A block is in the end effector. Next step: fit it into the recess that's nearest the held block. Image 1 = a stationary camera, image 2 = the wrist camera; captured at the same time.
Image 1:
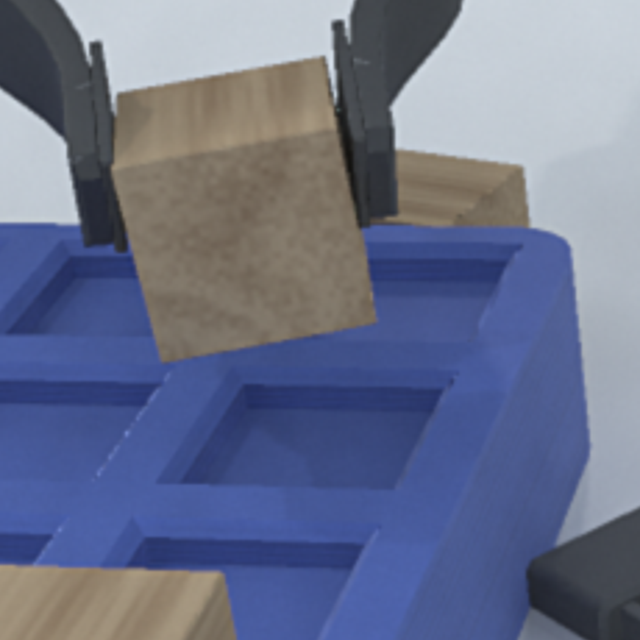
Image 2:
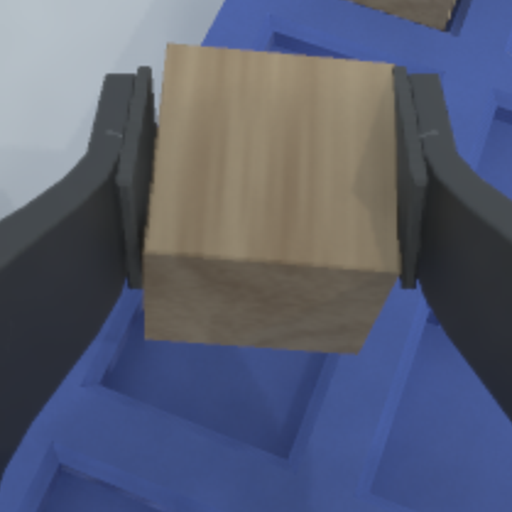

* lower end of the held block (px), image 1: [267, 301]
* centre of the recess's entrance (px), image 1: [312, 424]
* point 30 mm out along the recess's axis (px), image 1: [279, 229]
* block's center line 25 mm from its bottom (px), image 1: [226, 127]
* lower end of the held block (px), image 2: [256, 250]
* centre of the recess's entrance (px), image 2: [230, 327]
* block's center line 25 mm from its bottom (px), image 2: [275, 162]
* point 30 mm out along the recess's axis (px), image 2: [233, 239]
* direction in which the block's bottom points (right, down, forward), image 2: [-0.10, 0.49, 0.86]
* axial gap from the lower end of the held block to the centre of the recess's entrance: 2.12 cm
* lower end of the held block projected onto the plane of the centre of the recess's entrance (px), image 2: [251, 311]
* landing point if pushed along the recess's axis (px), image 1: [290, 437]
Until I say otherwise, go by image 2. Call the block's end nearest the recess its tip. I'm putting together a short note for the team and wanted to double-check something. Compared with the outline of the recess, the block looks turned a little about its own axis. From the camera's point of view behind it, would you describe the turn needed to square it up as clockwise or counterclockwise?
Clockwise
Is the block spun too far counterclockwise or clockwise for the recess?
Counterclockwise
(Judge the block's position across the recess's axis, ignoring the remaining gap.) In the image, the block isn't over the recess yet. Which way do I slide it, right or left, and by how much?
Left, 3.2 mm
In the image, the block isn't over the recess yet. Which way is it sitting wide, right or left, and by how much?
Right, 3.2 mm
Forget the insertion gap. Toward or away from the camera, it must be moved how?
Toward the camera
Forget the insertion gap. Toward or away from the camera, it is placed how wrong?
Too far away from the camera
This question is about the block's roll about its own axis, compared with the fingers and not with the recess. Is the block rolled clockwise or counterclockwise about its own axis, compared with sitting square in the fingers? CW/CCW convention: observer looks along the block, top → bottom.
clockwise
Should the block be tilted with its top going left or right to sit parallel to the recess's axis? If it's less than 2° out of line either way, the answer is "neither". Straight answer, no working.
left
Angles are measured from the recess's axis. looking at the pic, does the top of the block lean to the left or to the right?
right
